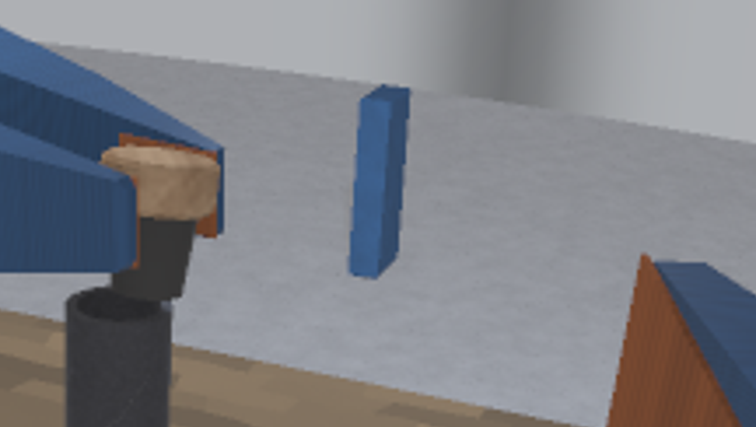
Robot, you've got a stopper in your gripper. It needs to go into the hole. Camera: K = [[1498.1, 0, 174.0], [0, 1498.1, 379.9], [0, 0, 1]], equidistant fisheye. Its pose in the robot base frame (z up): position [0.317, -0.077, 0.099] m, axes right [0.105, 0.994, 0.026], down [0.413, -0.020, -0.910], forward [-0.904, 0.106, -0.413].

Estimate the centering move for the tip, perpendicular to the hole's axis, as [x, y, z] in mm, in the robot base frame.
[-3.9, -4.7, 0.0]
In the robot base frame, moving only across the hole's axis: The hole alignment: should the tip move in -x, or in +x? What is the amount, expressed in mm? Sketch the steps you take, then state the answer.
Move right ≈ -5.0 mm, along [0.08, 1.00, 0.00]
Move away from the camera ≈ 3.5 mm, along [-1.00, 0.08, 0.00]
x: -5.0 × 0.08 + 3.5 × -1.0 = -3.9 mm
=> -x, 3.9 mm
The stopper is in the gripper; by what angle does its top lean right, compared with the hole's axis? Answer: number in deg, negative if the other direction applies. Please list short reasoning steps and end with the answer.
Tip at (146, 290)
20 mm back along its center line: (158, 183)
If it were straight, that would be at (148, 185)
The difference has a component of 10.3 px right
At about 5.62 px/mm, that's 10.3 / 5.62 = 1.8 mm
Its top leans asin(1.8 / 20) = 5° that way, so its tip points left
=> 5
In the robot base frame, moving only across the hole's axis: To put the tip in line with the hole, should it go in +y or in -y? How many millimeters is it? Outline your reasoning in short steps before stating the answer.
Move right ≈ -5.0 mm, along [0.08, 1.00, 0.00]
Move away from the camera ≈ 3.5 mm, along [-1.00, 0.08, 0.00]
y: -5.0 × 1.0 + 3.5 × 0.08 = -4.7 mm
=> -y, 4.7 mm
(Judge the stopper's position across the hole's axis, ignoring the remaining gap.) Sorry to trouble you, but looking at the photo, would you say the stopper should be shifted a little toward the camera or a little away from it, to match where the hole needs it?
away
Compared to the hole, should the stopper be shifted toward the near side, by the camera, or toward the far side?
Toward the far side, 3.5 mm.
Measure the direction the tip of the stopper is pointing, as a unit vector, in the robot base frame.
[0.11, -0.10, -0.99]
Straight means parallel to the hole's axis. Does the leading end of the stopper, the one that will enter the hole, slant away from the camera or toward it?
toward
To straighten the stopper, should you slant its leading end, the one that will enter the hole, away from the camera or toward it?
away
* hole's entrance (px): (118, 304)
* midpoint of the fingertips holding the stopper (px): (177, 209)
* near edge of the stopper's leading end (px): (146, 300)
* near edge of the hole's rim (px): (118, 321)
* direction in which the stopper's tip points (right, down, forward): [-0.11, 0.95, 0.30]
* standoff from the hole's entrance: 4.2 mm
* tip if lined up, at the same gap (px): (118, 283)
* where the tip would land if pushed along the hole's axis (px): (145, 312)
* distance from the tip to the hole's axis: 6.1 mm
